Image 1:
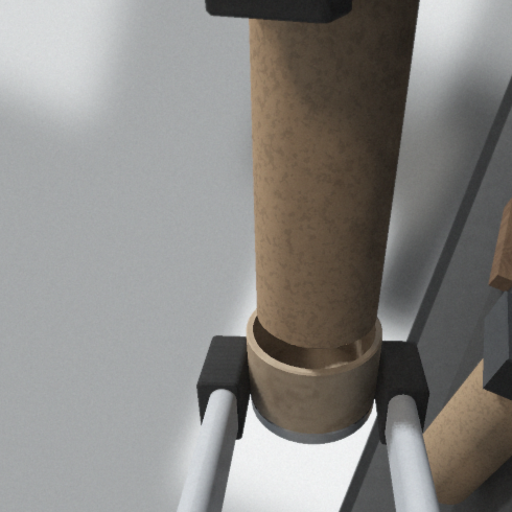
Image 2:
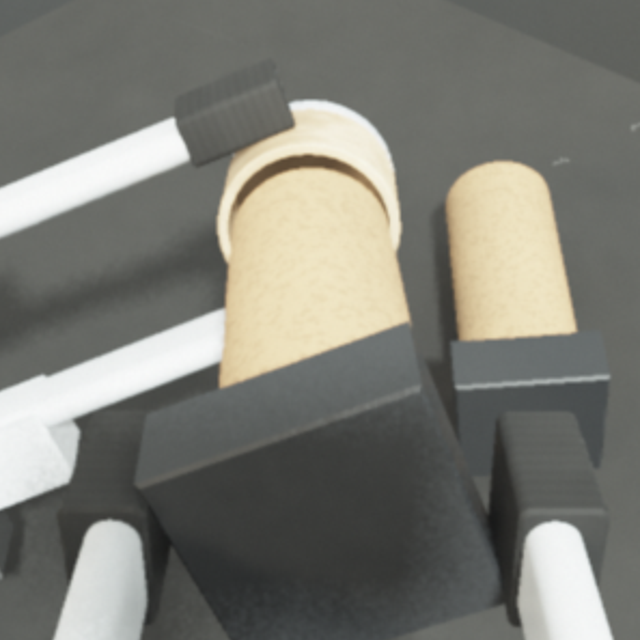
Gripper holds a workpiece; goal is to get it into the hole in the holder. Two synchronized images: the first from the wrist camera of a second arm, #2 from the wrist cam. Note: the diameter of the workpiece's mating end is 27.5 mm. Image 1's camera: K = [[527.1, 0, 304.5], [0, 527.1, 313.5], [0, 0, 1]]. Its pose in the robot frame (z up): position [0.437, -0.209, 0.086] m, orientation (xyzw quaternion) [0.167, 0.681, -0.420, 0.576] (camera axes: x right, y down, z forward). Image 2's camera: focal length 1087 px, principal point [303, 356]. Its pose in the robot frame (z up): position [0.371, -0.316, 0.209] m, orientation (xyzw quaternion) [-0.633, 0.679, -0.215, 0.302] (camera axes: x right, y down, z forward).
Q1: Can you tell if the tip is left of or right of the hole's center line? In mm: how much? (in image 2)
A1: Right, 0.4 mm

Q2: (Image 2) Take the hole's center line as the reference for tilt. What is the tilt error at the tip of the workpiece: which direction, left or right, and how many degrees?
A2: Left, 3°

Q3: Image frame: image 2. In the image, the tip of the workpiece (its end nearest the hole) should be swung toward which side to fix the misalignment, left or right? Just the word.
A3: right
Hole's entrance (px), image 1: [314, 326]
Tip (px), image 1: [316, 315]
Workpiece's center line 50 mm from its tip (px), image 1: [328, 85]
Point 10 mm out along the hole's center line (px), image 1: [315, 291]
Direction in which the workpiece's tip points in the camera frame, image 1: [-0.03, 0.81, 0.58]
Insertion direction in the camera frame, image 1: [-0.01, 0.79, 0.61]
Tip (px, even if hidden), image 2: [310, 240]
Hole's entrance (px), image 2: [308, 230]
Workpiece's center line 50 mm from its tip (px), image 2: [321, 397]
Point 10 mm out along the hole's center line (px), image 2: [307, 255]
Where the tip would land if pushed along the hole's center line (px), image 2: [310, 232]
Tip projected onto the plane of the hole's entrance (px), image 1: [316, 325]
